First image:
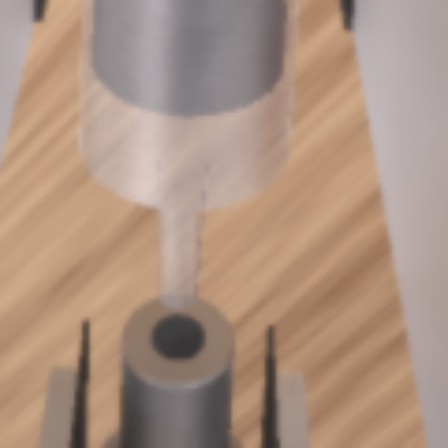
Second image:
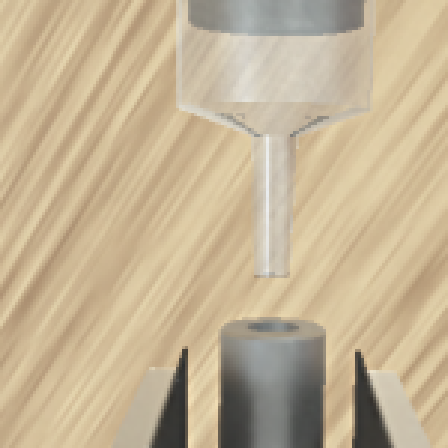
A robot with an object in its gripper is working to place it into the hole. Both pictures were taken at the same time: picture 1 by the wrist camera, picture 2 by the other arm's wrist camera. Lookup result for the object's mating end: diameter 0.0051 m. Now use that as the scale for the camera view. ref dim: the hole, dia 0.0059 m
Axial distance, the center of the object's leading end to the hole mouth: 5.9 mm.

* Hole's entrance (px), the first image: (178, 337)
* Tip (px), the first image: (178, 294)
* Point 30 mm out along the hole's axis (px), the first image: (187, 101)
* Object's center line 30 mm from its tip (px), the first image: (188, 37)
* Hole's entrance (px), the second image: (272, 326)
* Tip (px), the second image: (271, 275)
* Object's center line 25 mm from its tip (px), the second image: (275, 48)
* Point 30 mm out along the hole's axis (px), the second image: (276, 55)
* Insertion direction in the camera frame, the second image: [-0.01, 0.98, 0.18]
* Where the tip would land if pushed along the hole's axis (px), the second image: (270, 327)
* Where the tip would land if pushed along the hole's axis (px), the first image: (176, 338)

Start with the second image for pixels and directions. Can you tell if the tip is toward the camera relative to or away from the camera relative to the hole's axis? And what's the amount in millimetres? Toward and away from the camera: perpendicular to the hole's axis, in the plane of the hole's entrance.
Toward, 0.2 mm

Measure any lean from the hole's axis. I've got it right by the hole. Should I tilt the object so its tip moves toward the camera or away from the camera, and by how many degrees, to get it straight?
Tip away from the camera, 5°

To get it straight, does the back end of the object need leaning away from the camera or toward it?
Toward the camera

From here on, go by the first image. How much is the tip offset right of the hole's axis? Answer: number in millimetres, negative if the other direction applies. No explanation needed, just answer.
-0.2
